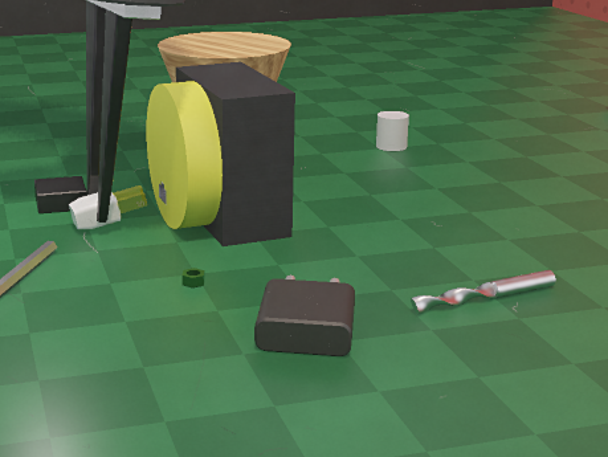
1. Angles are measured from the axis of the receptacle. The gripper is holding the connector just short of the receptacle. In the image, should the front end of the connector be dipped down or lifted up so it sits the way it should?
down
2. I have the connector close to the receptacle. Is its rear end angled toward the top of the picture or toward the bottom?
Bottom
